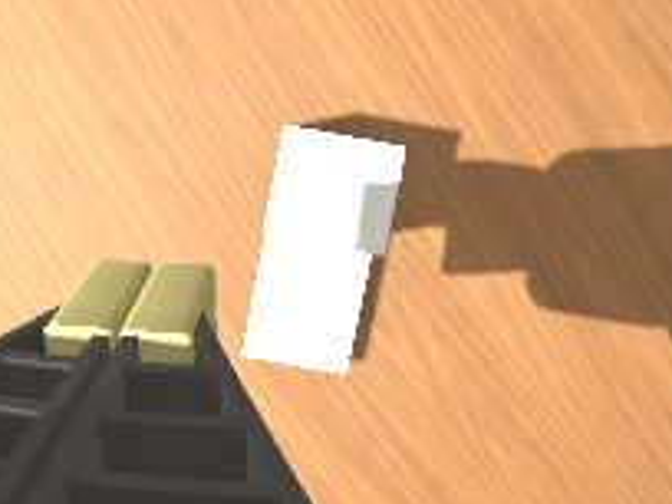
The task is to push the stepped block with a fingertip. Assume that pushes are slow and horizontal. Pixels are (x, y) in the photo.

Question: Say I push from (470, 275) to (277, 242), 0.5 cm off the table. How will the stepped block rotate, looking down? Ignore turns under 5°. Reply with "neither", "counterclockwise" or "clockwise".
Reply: clockwise
